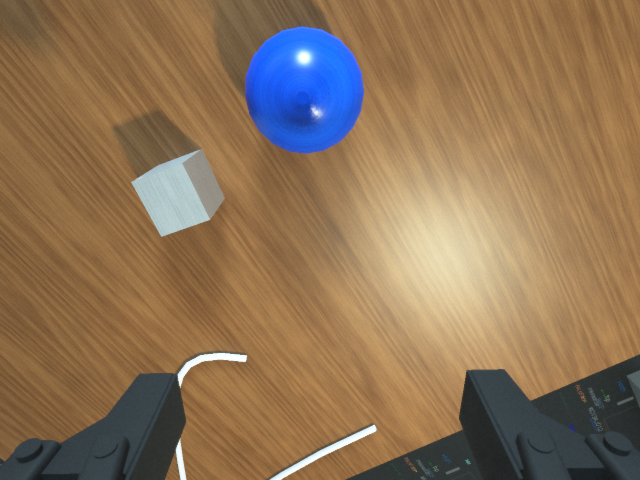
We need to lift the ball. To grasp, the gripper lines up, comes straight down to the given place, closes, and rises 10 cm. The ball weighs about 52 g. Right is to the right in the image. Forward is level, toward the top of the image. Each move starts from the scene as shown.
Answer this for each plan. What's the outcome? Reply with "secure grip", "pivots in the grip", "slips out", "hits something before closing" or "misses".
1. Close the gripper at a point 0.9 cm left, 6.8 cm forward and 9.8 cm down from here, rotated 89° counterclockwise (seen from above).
slips out
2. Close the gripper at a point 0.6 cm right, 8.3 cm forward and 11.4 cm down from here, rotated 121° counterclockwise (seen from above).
slips out
